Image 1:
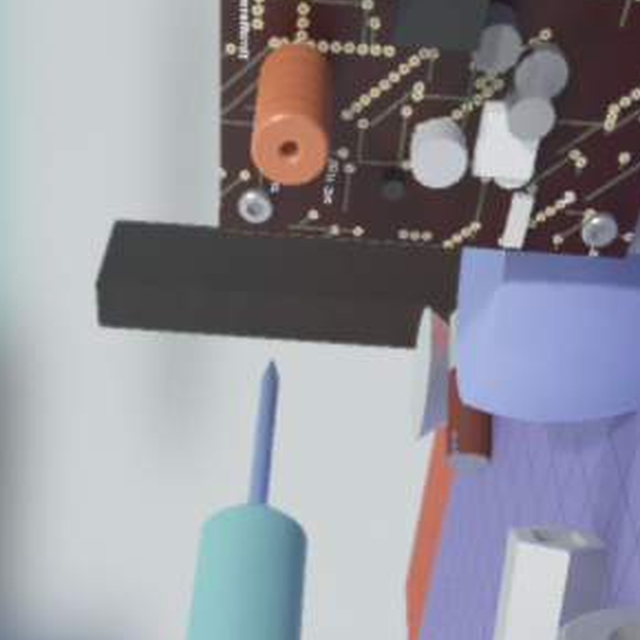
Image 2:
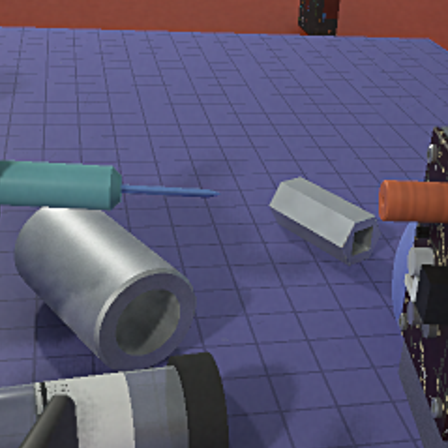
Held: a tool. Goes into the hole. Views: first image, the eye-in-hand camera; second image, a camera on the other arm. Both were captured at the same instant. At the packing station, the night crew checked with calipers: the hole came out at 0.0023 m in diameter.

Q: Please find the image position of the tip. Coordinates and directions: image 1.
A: (272,359)

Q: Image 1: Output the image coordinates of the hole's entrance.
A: (290,151)

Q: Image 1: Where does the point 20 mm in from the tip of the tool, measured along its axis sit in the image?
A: (257,504)

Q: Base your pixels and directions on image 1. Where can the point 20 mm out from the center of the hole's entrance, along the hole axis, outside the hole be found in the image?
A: (281,253)

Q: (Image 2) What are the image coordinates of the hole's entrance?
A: (382,200)

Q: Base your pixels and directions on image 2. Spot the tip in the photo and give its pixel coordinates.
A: (220,194)

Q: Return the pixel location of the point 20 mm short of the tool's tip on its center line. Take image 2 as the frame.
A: (131,189)

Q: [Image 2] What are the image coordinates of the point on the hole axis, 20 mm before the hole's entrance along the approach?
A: (297,197)

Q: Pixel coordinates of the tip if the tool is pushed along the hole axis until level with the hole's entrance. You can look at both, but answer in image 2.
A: (382,200)

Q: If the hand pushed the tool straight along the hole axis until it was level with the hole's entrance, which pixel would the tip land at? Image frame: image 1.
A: (290,151)

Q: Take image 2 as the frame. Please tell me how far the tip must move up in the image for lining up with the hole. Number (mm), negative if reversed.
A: 0.0

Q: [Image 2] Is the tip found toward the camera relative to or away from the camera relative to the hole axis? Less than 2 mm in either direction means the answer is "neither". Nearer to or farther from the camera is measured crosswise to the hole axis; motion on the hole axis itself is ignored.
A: neither

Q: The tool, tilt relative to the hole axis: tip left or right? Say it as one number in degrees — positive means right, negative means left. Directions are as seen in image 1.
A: +1
